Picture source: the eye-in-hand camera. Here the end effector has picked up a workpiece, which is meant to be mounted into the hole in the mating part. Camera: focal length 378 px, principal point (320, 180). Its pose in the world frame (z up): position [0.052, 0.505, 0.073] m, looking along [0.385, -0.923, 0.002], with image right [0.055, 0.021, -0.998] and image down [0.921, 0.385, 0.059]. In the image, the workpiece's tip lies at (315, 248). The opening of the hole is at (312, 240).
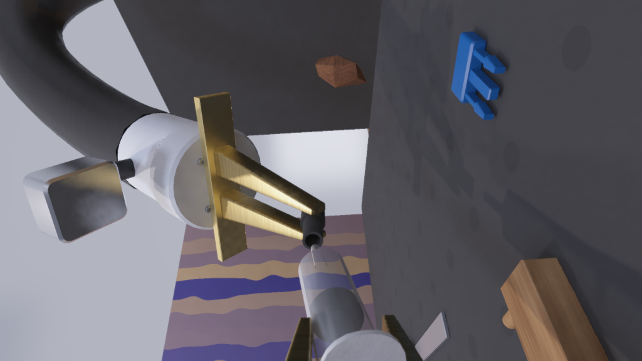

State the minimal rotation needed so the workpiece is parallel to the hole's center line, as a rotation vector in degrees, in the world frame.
[9, 0, -6]
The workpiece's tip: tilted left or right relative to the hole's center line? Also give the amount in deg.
left, 8°
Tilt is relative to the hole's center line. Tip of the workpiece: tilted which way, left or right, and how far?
8° to the left
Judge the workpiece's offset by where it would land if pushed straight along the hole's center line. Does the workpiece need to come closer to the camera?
No.
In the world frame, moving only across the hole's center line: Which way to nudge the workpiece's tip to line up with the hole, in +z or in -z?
+z
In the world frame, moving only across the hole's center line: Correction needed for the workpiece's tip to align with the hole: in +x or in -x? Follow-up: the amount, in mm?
+x, 3 mm
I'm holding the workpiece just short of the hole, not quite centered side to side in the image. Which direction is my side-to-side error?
Rightward.
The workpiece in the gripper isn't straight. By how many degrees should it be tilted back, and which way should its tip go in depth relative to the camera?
6°, tip toward the camera
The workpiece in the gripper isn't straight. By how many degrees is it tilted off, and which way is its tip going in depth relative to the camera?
6°, tip away from the camera
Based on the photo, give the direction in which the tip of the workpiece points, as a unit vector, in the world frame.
[0.10, -0.98, 0.14]
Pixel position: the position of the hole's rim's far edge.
(312, 247)
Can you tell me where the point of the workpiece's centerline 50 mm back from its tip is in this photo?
(336, 316)
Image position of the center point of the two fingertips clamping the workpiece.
(347, 328)
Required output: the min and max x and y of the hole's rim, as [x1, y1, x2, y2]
[304, 233, 320, 247]
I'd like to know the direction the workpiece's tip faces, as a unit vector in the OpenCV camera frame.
[-0.16, -0.28, 0.95]
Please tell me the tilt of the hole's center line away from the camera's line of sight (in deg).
32°
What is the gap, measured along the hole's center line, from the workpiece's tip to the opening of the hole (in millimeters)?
11 mm
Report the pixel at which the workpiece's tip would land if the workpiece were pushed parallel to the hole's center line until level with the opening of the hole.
(315, 236)
